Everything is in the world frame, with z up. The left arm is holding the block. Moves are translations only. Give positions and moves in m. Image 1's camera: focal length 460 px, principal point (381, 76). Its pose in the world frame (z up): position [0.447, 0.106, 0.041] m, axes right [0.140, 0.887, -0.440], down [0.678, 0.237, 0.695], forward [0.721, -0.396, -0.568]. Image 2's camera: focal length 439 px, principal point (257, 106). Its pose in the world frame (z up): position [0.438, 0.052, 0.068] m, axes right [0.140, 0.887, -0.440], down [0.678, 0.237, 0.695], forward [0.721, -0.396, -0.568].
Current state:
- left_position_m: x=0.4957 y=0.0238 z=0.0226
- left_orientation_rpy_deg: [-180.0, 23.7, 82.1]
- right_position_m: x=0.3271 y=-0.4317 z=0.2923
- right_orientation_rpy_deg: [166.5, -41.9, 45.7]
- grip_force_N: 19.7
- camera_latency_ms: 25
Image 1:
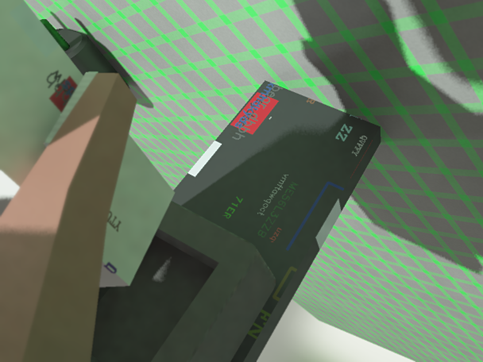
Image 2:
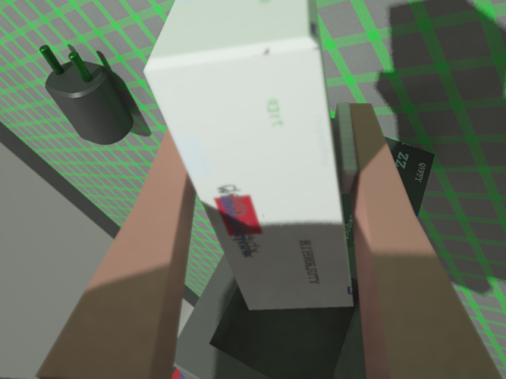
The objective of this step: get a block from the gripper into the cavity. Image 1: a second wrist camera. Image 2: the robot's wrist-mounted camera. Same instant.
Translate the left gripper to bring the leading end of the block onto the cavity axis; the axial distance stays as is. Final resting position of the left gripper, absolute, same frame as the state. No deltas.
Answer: x=0.4958 y=0.0248 z=0.0282

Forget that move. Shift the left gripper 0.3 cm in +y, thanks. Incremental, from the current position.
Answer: x=0.0000 y=0.0030 z=0.0000
